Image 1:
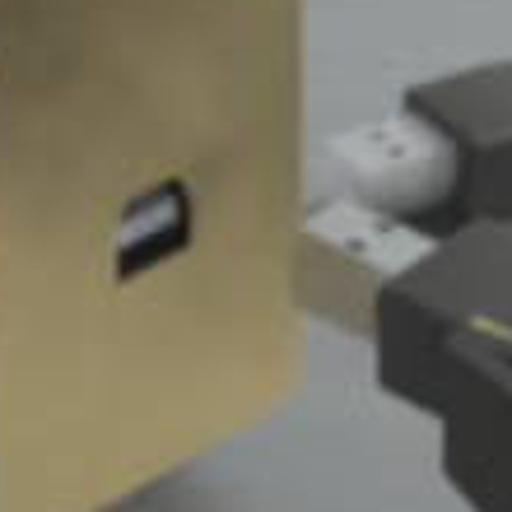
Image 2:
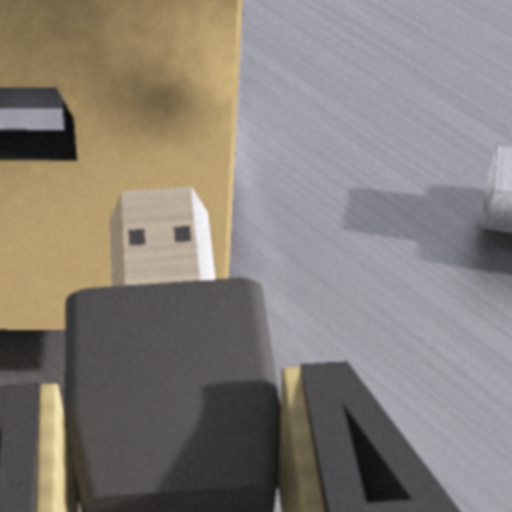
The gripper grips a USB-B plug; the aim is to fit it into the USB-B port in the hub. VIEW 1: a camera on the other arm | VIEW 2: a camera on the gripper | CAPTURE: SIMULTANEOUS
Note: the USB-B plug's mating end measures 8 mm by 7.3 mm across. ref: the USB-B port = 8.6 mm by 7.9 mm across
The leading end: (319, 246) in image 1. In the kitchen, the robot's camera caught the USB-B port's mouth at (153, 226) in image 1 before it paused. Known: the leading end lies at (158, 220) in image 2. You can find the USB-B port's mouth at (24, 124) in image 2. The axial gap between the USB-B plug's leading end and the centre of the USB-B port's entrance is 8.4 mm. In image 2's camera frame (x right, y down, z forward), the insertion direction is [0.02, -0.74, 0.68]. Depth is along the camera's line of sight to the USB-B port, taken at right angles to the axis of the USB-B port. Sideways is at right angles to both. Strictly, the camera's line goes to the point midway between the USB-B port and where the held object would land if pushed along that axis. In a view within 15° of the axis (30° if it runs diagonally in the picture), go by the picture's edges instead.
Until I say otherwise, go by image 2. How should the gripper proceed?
Swing the USB-B plug's back end 4 degrees left, pivoting on its leading end. Turn it 2 degrees clockwise, as seen from its back end. Shift the USB-B plug 11.9 mm left and 1.9 mm closer to the camera. Then slide it straight in.
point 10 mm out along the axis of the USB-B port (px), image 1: (234, 274)
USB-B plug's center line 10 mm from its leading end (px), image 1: (409, 291)
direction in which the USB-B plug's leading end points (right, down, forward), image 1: [-0.73, -0.31, 0.61]
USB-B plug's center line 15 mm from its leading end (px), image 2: (168, 358)
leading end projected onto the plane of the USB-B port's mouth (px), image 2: (160, 155)
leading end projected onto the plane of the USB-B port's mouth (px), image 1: (252, 208)
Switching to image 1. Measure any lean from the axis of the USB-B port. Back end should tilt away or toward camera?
toward
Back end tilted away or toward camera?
away
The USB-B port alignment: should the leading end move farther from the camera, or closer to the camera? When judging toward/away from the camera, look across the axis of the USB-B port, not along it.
closer
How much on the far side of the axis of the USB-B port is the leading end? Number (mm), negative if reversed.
+10.7
